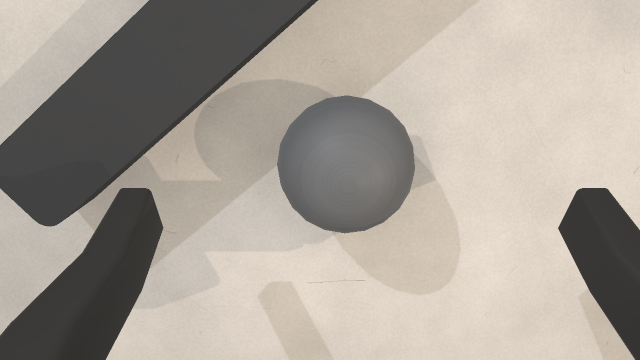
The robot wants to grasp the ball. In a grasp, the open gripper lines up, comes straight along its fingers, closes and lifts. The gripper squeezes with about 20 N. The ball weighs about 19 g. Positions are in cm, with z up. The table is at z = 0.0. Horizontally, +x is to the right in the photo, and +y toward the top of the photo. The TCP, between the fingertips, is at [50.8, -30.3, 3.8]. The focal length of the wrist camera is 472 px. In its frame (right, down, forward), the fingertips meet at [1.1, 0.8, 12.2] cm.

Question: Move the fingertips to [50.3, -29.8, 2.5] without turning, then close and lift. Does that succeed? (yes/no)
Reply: yes

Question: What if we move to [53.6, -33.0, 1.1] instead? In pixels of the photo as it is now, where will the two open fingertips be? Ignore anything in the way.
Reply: [279, 257] and [601, 258]

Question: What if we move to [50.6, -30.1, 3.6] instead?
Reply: [151, 202] and [557, 202]

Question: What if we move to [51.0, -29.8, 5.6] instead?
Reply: [136, 220] and [622, 220]

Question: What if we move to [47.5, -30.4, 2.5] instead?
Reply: [60, 196] and [430, 197]

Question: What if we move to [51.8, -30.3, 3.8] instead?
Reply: [195, 208] and [605, 208]
